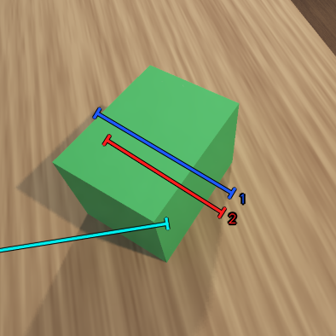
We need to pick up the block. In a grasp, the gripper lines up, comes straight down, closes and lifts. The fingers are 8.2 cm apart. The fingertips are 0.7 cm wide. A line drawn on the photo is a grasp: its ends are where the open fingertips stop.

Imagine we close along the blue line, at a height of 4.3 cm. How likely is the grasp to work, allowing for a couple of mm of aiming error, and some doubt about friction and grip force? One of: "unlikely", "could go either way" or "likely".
likely
